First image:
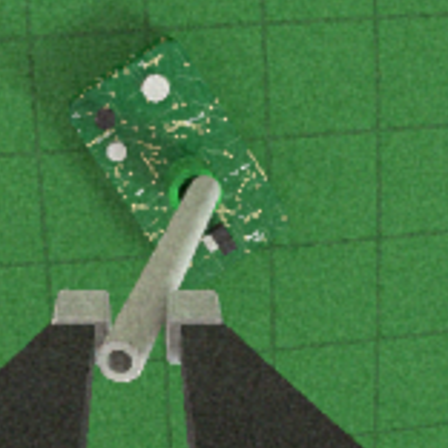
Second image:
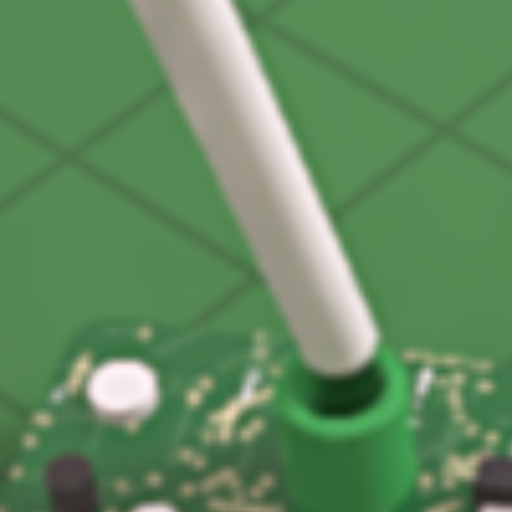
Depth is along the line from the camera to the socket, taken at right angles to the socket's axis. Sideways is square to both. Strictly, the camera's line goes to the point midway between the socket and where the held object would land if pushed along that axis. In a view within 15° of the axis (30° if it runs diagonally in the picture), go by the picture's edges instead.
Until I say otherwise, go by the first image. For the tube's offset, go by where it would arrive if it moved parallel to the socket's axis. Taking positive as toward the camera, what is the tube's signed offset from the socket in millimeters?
+0.9 mm
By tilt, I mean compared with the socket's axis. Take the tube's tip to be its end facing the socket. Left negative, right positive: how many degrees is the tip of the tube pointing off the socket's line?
14°
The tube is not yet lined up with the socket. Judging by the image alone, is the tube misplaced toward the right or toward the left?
Toward the right
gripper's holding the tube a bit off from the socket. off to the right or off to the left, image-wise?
to the right
